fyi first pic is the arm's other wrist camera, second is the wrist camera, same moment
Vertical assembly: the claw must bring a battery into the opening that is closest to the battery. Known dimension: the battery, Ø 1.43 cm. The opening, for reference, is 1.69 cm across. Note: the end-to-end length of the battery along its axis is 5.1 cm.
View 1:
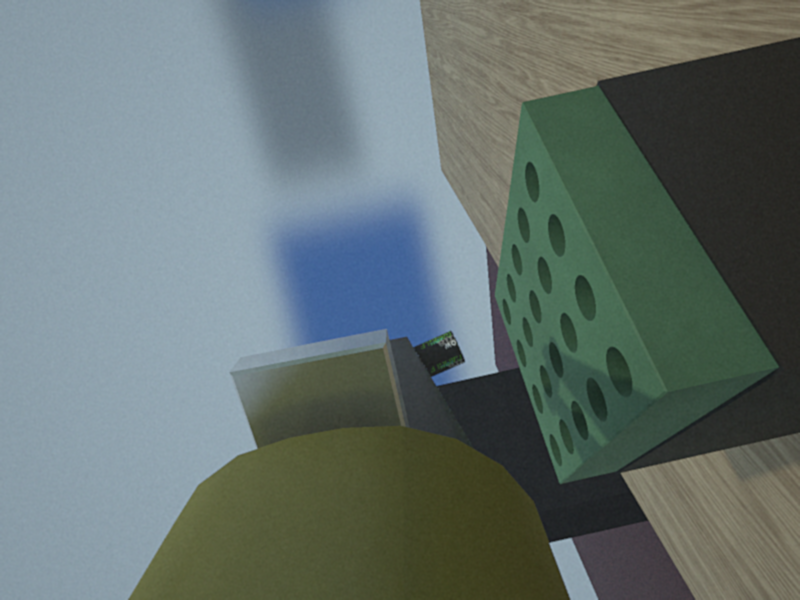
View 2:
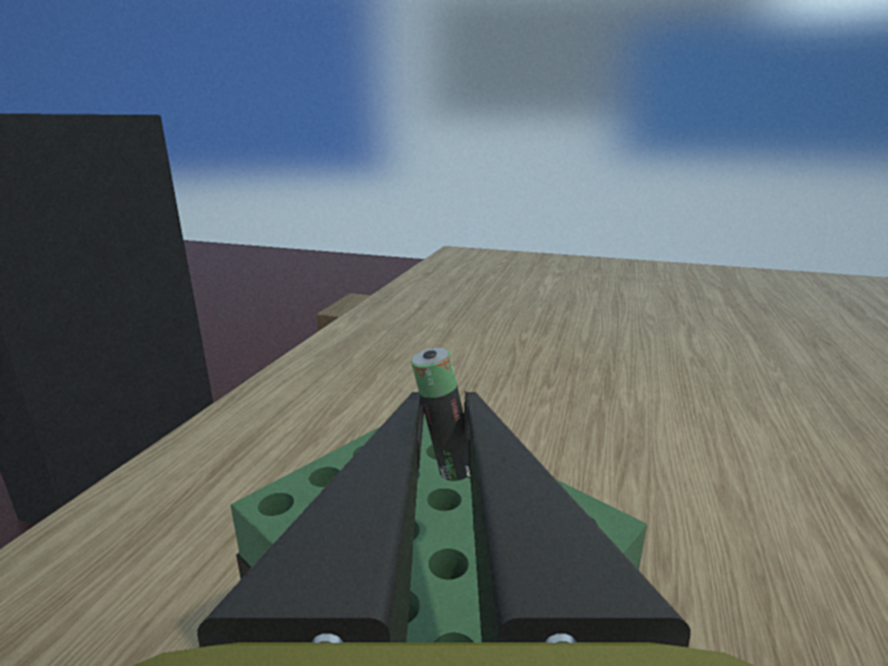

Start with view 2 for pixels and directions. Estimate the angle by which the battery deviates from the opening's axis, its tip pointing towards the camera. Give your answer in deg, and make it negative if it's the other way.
-1

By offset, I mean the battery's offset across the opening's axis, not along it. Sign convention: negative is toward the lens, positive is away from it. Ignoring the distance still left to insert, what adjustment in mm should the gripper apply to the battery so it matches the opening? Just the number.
-3

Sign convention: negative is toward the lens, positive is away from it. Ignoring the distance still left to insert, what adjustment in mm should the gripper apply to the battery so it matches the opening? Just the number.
-3

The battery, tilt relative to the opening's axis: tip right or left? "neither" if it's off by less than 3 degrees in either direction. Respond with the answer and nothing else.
right

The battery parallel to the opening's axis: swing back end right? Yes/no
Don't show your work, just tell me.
yes
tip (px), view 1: (458, 346)
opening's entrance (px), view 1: (568, 332)
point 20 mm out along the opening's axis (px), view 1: (520, 343)
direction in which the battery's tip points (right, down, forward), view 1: [0.91, -0.41, -0.04]
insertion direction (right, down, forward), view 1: [0.98, -0.22, 0.01]
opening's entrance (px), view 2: (448, 563)
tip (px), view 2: (457, 469)
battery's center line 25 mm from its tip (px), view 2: (444, 415)
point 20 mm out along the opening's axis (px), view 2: (448, 525)
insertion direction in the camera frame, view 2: [0.00, 0.93, 0.37]
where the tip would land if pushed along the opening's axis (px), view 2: (456, 558)
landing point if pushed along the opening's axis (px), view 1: (564, 322)

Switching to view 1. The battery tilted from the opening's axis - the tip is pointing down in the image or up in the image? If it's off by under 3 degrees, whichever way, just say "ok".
up

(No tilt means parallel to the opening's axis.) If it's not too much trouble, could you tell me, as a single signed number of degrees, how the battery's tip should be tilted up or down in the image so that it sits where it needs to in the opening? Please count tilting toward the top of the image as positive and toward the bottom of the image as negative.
-11°
